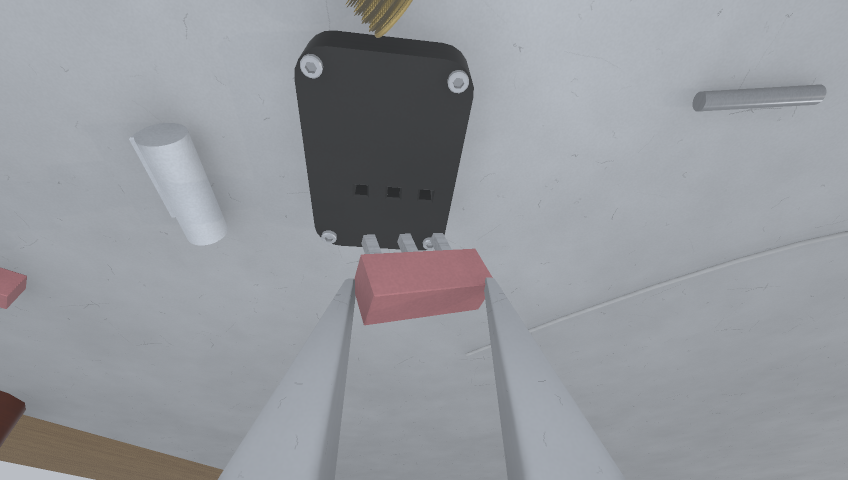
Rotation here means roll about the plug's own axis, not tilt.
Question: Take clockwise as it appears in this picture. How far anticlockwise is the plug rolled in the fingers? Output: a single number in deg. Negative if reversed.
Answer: -18
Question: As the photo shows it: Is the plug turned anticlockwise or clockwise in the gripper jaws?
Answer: clockwise
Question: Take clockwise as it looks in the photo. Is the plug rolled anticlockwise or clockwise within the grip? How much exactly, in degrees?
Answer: clockwise, 18°
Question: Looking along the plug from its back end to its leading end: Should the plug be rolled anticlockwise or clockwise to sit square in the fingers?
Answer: anticlockwise
